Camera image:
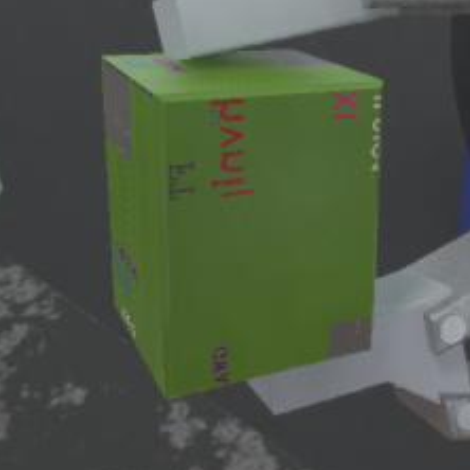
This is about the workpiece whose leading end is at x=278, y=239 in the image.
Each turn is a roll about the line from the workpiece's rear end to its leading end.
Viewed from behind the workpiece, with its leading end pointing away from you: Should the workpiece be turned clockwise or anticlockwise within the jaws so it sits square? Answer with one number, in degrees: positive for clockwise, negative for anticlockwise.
10
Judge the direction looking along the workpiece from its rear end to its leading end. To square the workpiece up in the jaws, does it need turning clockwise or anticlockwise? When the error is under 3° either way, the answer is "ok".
clockwise
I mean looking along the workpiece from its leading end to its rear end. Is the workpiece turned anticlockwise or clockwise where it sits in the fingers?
clockwise
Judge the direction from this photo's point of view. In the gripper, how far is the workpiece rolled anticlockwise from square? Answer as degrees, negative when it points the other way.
-10
